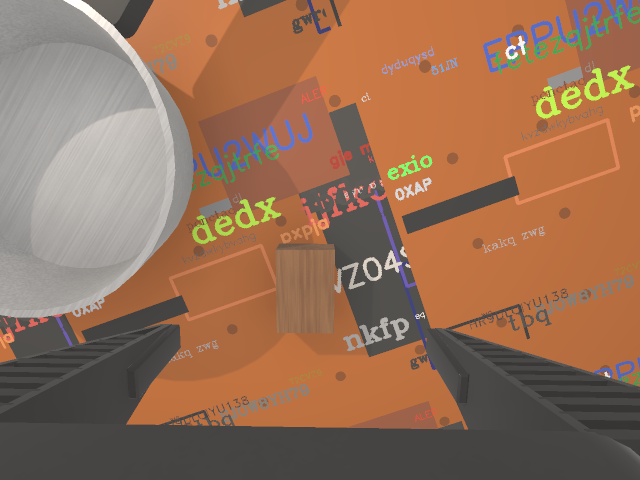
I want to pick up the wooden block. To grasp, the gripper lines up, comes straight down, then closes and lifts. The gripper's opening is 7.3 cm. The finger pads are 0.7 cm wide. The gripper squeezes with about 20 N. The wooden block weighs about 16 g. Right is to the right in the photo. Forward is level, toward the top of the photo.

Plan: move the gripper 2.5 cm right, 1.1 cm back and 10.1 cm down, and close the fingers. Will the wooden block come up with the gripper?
No.

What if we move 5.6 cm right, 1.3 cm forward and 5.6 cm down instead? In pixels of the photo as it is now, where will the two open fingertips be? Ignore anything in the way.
[353, 254] and [520, 256]

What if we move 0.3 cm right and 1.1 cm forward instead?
[189, 301] and [438, 304]
